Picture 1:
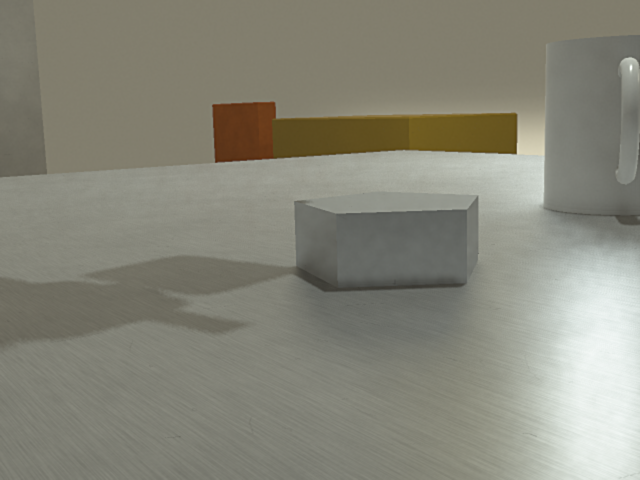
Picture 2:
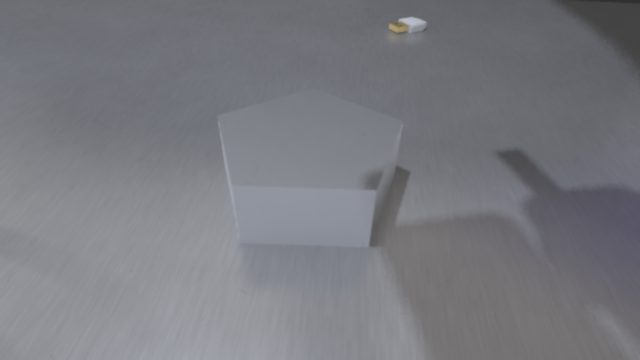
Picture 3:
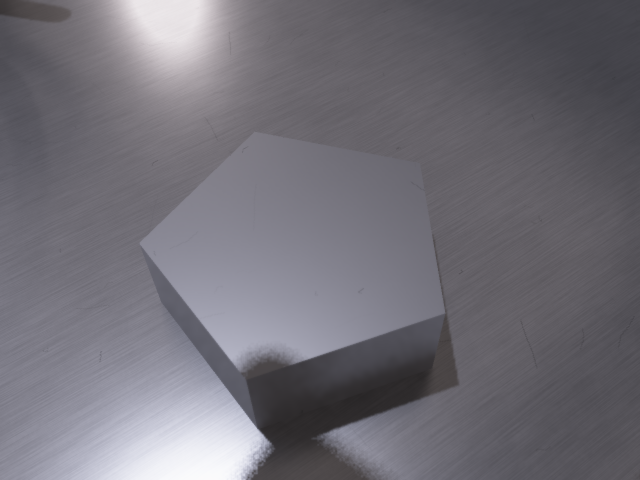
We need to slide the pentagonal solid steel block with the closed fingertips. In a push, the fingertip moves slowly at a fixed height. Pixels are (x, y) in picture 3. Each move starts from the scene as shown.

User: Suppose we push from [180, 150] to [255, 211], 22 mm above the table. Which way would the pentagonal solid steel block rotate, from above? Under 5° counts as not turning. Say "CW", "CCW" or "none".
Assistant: none

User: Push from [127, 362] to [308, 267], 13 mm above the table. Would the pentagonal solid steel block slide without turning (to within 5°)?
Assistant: Yes.

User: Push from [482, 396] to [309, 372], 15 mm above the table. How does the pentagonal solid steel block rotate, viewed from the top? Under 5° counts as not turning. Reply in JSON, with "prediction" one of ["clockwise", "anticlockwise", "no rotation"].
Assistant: {"prediction": "clockwise"}

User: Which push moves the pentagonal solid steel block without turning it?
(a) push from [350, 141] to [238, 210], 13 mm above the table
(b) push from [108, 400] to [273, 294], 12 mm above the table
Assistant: (b)

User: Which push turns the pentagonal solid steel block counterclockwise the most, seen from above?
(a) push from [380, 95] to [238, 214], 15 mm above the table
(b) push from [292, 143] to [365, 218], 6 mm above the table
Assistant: (a)

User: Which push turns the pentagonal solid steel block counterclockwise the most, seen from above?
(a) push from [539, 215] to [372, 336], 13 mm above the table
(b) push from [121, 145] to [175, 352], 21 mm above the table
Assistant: (b)
